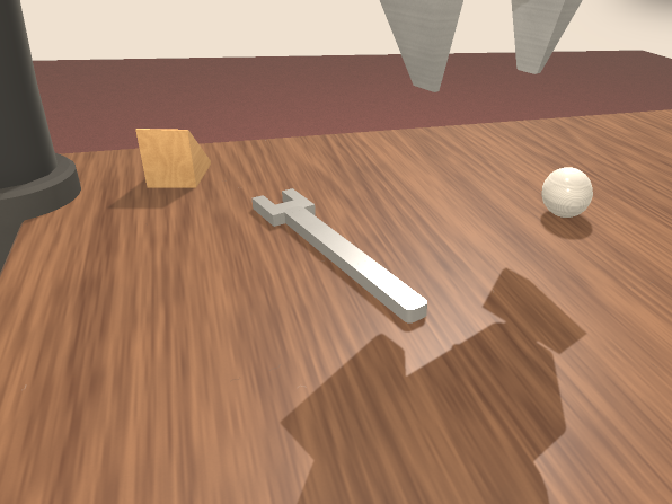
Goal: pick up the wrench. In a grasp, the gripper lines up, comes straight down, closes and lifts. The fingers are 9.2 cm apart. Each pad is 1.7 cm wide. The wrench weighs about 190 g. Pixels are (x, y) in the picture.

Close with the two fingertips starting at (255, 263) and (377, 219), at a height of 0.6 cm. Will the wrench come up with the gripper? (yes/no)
yes
